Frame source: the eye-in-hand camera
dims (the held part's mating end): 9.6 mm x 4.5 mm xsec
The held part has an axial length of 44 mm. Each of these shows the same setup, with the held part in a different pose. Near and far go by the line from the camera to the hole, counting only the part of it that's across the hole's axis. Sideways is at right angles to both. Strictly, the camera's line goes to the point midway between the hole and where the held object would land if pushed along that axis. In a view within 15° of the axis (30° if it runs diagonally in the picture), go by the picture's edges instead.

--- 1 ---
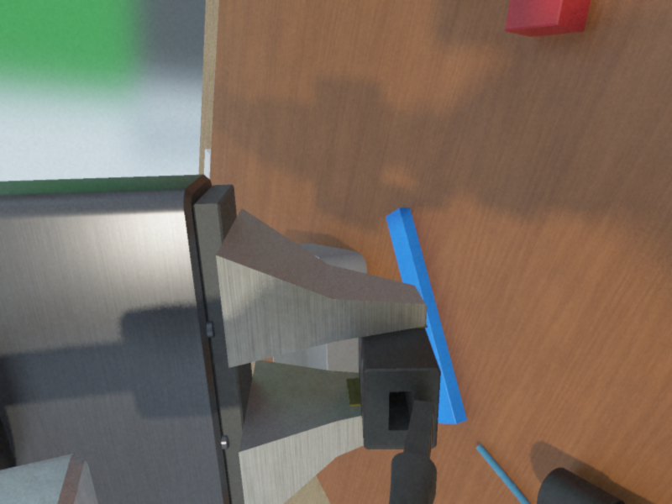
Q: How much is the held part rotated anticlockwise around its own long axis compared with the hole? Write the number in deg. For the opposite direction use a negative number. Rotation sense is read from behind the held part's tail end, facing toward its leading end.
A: 0

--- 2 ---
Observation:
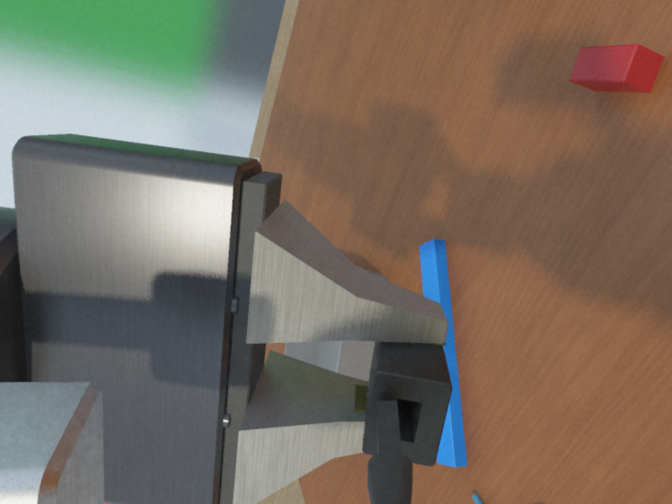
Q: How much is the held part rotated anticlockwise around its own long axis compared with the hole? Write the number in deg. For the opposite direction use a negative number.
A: 9

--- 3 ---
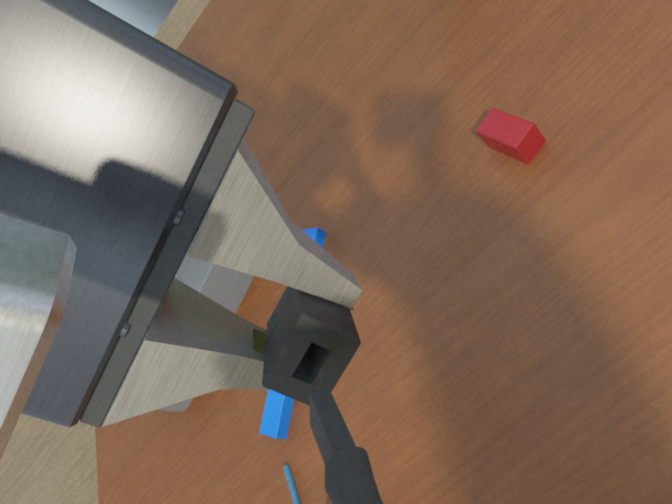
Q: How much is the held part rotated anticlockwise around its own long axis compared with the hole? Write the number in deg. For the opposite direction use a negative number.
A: 30

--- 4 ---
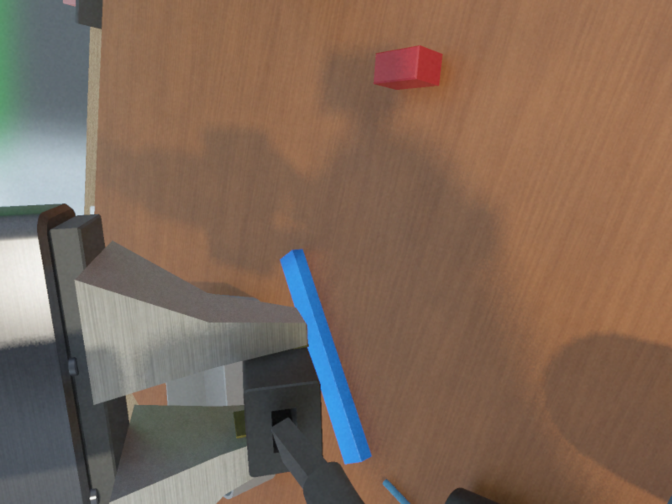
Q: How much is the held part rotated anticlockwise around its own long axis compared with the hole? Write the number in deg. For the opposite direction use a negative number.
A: 14

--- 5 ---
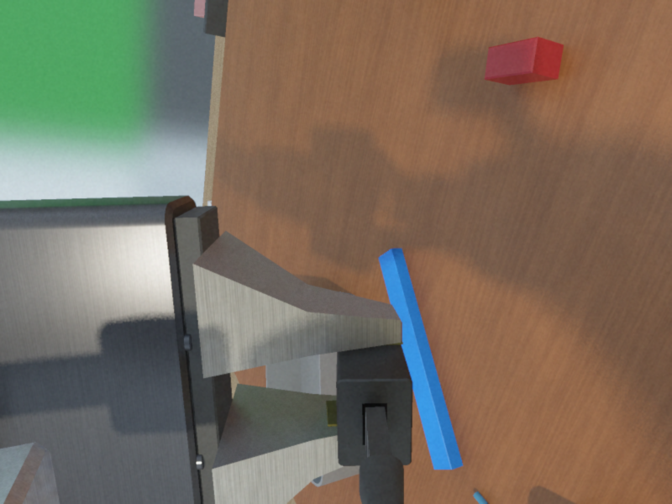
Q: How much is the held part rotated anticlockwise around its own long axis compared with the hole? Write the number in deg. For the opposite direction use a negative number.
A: 0

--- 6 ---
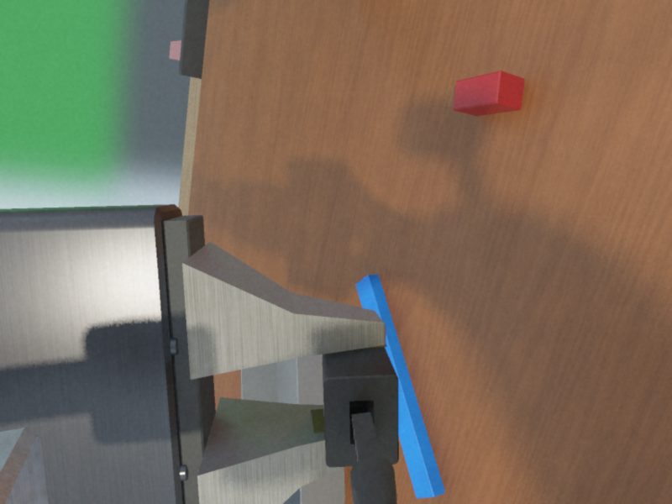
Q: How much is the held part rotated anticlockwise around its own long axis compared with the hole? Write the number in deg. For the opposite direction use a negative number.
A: 5

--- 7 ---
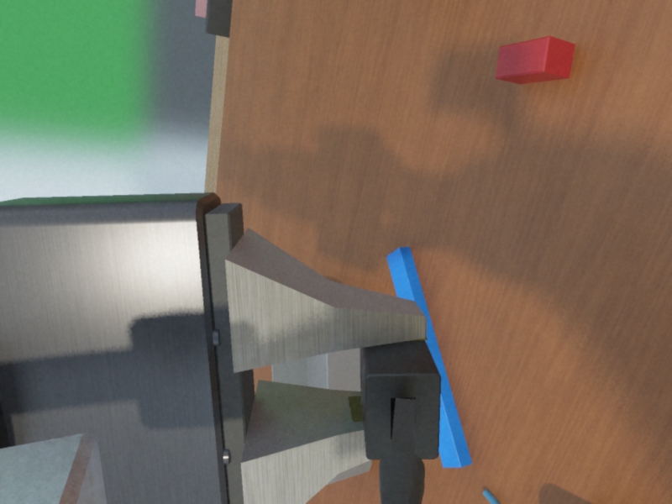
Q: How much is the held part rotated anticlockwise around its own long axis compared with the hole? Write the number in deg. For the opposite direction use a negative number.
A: 0

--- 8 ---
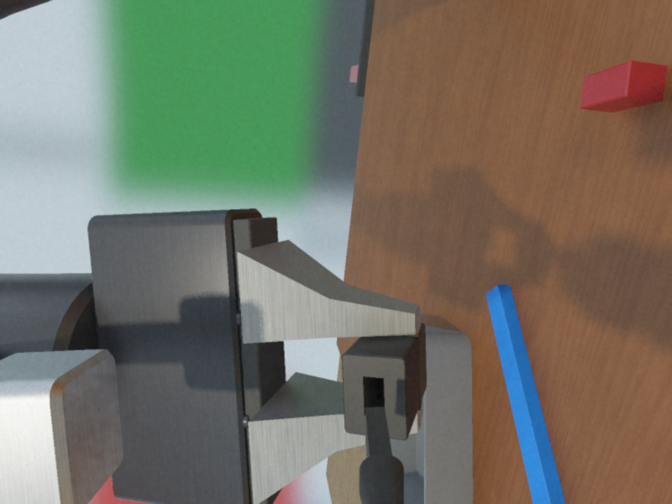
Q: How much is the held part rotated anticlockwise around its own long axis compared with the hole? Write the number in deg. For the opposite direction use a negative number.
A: -2
